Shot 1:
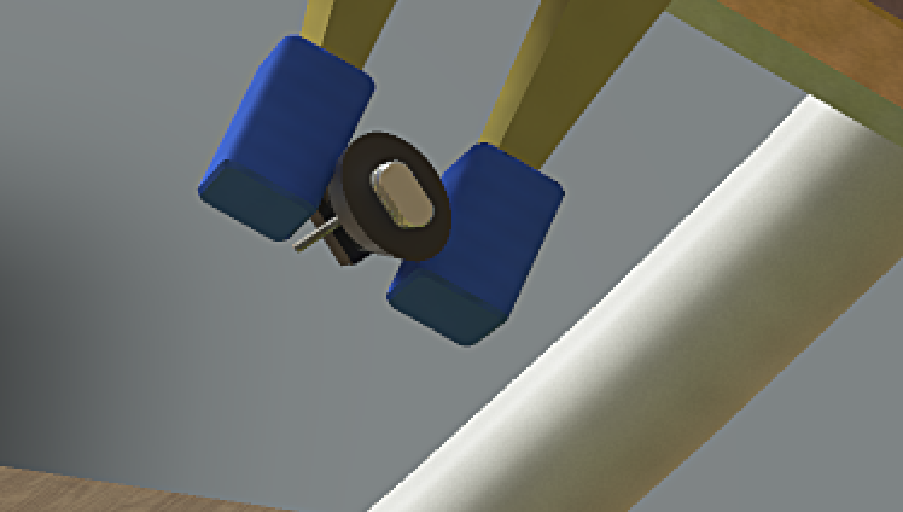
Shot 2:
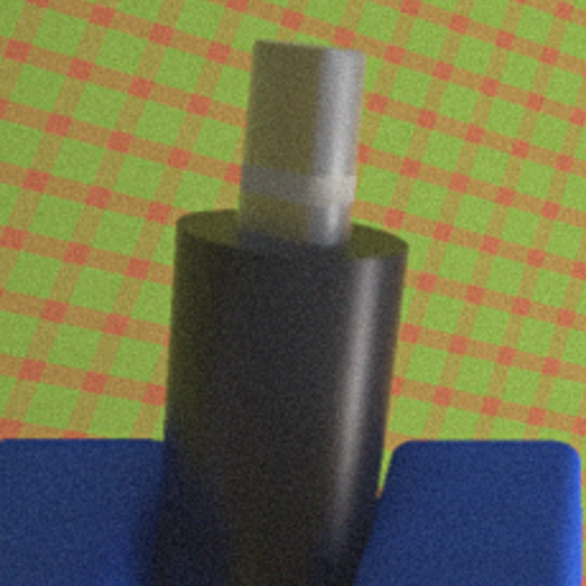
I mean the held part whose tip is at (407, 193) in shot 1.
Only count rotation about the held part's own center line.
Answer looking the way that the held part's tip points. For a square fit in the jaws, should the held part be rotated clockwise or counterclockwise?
Clockwise
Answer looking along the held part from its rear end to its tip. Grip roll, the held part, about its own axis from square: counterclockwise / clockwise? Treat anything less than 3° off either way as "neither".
Counterclockwise
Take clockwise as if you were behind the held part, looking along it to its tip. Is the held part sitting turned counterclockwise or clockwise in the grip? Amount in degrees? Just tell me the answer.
28° counterclockwise
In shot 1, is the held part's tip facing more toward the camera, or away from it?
Toward
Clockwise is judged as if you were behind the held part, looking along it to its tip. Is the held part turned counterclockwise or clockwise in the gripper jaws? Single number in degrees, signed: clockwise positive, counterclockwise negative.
-28
